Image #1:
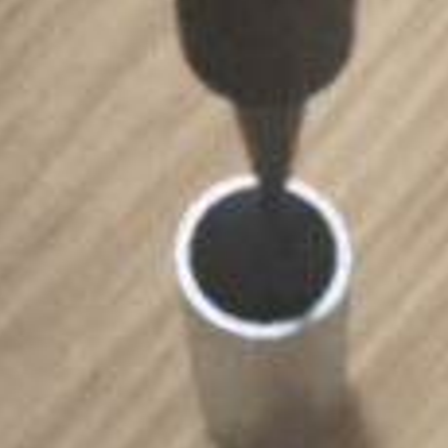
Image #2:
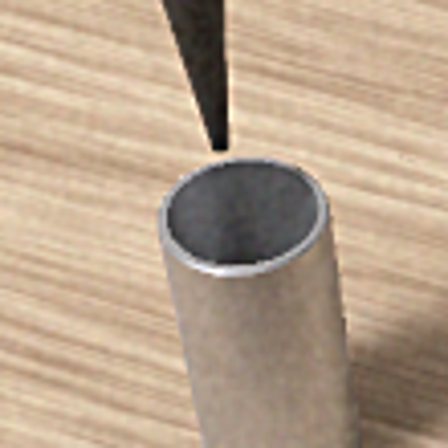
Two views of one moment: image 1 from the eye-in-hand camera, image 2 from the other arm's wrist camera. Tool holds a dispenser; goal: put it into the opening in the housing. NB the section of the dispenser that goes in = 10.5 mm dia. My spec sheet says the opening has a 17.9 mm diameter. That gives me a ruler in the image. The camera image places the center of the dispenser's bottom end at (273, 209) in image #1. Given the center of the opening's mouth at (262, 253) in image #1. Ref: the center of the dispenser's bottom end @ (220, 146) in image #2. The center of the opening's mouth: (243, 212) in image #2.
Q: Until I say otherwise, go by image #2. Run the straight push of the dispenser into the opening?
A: Yes. It's lined up and straight, so push it straight in.
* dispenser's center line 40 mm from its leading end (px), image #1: (266, 32)
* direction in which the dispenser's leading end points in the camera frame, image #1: [0.11, 0.58, 0.81]
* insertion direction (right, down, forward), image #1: [0.11, 0.58, 0.81]
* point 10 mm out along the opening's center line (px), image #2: (232, 151)
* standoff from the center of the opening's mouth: 9.7 mm
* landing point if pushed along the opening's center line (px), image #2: (231, 206)
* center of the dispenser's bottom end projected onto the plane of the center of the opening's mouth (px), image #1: (275, 244)
